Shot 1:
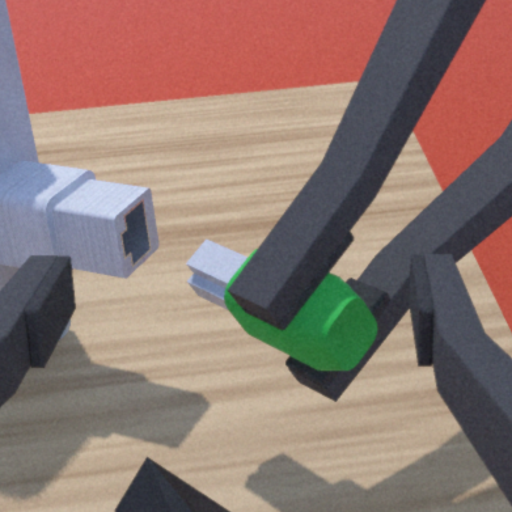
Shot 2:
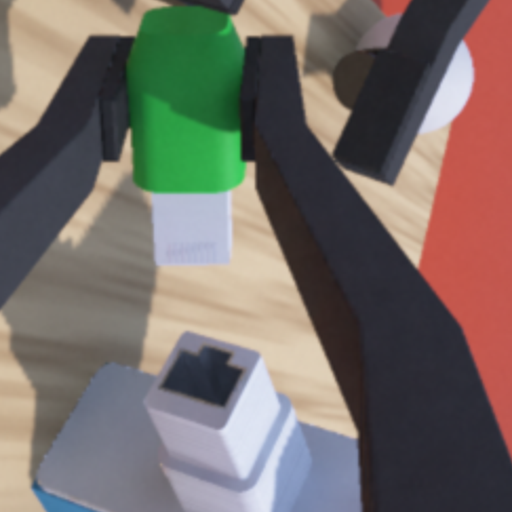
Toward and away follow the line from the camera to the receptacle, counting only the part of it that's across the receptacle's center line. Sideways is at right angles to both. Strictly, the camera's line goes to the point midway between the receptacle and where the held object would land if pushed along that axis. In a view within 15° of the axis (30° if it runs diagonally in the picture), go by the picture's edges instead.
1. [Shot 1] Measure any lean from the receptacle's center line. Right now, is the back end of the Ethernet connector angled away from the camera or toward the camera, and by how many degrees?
Toward the camera, 18.9 degrees
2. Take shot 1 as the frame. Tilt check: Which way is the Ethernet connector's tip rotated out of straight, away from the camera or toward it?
The tip is rotated 18.9° away from the camera.
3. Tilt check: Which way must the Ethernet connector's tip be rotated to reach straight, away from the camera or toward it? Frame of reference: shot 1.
The tip must be rotated 18.9° toward the camera.
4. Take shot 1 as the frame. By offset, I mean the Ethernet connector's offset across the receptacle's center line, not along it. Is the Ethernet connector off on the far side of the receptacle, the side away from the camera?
No
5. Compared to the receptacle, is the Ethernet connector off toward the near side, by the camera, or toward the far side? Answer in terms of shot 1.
Toward the near side, 7.3 mm.
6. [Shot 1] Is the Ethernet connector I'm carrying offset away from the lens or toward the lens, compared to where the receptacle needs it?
It's offset toward the lens.
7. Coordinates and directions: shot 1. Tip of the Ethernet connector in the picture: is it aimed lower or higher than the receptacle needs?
higher
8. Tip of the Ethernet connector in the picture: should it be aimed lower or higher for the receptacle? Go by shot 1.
lower
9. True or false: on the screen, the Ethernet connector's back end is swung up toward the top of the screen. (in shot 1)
False
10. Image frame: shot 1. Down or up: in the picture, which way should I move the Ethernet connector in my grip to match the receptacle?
up
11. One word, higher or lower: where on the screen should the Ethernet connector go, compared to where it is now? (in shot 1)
higher
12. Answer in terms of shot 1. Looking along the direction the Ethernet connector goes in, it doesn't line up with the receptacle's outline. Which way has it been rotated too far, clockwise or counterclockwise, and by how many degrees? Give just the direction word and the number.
counterclockwise 26.2
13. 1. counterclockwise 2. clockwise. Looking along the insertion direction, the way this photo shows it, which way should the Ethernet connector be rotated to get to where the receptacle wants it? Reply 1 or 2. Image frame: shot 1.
2
